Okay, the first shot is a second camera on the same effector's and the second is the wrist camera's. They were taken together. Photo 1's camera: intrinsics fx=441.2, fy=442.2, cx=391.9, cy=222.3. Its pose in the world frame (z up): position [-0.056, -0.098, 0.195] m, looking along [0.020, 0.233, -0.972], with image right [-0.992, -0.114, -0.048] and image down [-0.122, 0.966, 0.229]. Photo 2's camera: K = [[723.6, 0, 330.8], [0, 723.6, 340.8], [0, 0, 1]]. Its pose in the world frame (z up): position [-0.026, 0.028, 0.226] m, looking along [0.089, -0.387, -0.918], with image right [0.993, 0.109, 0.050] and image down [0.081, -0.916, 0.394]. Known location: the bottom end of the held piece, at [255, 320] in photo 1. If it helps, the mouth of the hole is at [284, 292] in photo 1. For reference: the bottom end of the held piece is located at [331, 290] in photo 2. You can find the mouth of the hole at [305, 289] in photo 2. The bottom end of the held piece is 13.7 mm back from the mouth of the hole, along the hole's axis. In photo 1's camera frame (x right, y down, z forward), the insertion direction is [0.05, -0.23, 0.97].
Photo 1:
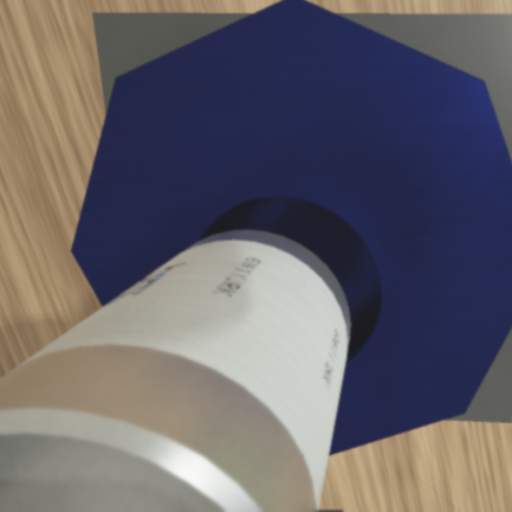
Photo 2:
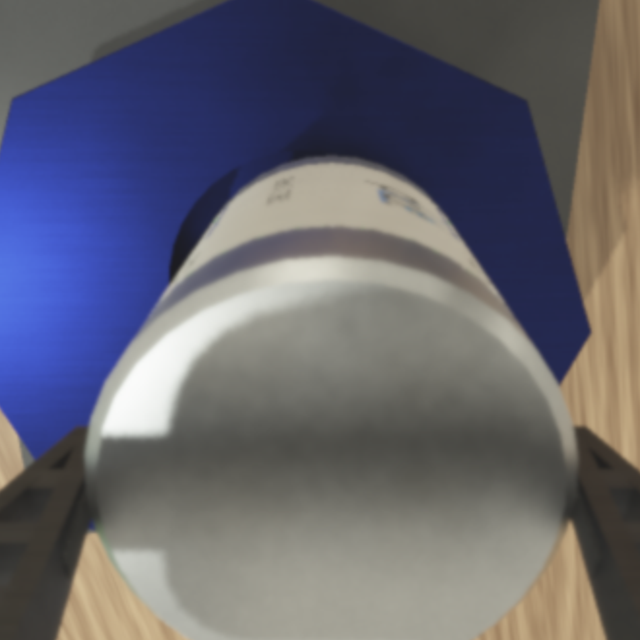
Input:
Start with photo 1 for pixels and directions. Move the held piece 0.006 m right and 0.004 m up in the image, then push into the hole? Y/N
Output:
No. Tilt the held piece's rear end 3 deg left, pivoting on its leading end. Then make that move, and push it straight in.
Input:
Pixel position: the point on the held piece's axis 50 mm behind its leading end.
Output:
[188, 426]
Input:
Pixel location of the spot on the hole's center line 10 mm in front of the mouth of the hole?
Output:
[275, 304]
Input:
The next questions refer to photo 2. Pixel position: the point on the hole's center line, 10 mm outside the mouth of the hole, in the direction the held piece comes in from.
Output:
[306, 302]
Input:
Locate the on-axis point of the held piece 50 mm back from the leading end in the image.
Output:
[331, 379]
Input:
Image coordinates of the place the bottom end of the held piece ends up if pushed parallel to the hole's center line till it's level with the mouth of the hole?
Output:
[328, 272]
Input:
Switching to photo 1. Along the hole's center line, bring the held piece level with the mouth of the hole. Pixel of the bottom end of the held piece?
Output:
[268, 303]
